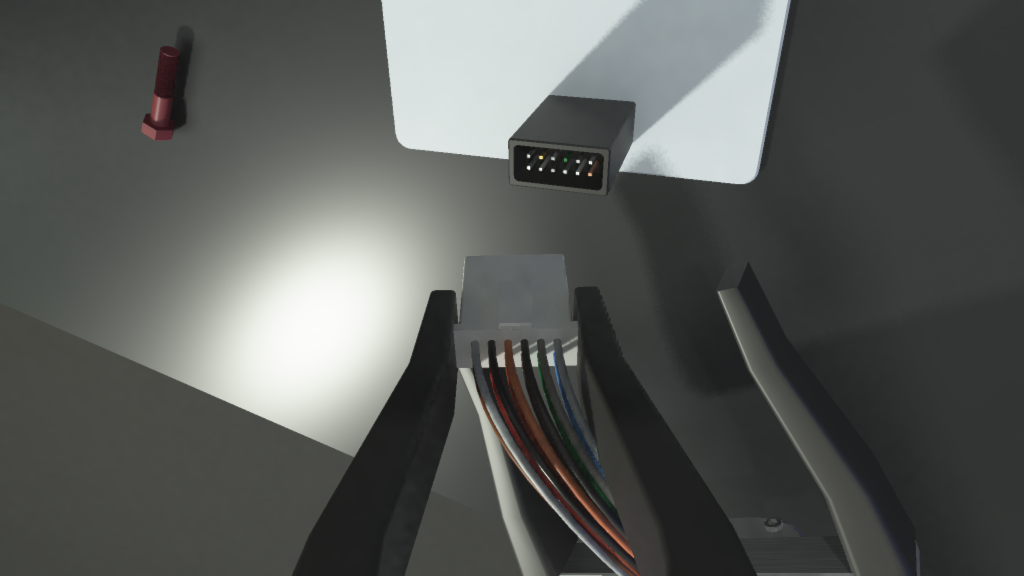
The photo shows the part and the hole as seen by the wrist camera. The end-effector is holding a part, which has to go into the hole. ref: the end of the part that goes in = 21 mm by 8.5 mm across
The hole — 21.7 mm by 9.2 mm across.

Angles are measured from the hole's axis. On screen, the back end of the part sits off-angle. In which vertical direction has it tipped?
Down
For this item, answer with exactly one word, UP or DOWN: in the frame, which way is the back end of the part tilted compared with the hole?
DOWN
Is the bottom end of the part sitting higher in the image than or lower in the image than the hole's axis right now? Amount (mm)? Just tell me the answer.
lower, 12.5 mm
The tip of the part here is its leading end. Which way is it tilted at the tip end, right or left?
left
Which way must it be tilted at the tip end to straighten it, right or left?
right
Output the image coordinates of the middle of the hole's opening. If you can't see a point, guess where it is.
[557, 167]
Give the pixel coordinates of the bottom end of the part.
[514, 270]
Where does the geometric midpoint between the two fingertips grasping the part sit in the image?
[515, 318]
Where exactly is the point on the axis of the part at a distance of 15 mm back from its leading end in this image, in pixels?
[515, 313]
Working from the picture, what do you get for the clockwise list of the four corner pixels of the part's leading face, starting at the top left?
[464, 255], [564, 252], [563, 286], [466, 288]
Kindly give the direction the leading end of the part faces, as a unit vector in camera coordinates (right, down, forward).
[-0.01, -0.58, 0.81]
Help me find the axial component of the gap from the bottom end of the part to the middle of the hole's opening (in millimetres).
28.2 mm
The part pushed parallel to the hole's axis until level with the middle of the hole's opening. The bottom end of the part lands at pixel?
[549, 214]
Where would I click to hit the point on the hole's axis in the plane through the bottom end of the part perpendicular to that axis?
[522, 219]
